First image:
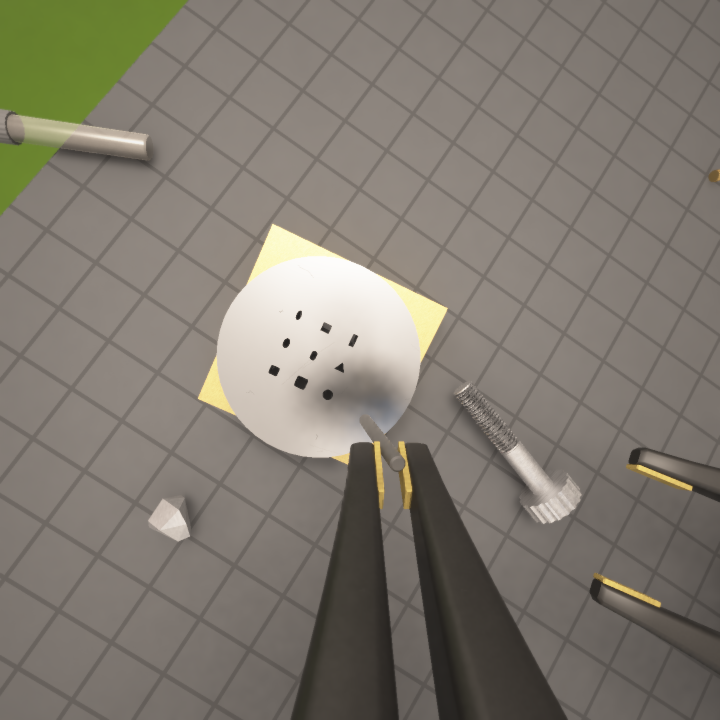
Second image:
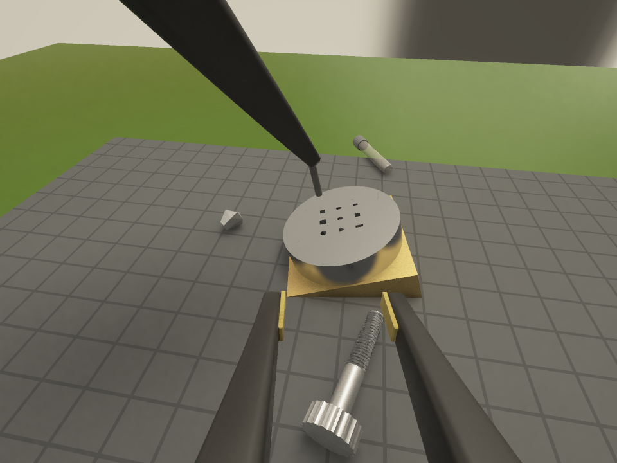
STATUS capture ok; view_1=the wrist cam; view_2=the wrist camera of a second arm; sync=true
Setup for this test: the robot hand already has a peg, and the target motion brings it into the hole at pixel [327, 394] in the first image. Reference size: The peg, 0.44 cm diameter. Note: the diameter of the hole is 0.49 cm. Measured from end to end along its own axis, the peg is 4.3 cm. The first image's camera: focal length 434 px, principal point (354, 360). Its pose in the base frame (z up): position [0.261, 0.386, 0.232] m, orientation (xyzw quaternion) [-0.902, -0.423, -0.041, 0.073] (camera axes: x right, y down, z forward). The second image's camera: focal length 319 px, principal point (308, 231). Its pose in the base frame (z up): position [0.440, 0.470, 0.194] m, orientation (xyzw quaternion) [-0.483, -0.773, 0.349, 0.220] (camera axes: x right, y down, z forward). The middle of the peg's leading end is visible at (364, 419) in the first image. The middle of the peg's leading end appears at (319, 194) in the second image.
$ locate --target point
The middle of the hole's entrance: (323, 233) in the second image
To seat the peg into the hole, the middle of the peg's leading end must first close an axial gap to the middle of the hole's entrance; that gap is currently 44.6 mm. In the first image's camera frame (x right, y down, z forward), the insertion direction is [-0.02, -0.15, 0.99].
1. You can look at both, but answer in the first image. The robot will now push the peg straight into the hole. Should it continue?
Not yet. Swing the peg's rear end 9 degrees left, pivoting on its tip. Shift the peg 15.2 mm left and 1.0 mm down in the image. Then push it straight in.
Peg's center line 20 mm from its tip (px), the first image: (377, 437)
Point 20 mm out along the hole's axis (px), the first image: (325, 405)
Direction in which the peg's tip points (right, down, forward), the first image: [-0.18, -0.14, 0.97]
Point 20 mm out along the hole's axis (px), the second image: (317, 213)
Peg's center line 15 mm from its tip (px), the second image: (315, 177)
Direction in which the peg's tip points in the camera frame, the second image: [0.19, 0.64, 0.75]
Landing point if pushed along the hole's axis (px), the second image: (333, 243)
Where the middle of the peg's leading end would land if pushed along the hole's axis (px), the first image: (360, 392)
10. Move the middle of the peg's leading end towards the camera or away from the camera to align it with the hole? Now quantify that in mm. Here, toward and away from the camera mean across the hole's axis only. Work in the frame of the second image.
14.3 mm away
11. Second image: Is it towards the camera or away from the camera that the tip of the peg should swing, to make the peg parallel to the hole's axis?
Towards
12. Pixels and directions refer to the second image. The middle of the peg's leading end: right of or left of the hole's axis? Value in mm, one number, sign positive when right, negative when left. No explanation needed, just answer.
5.2
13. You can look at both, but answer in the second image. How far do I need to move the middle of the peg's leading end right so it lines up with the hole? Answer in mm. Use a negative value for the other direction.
-5.2
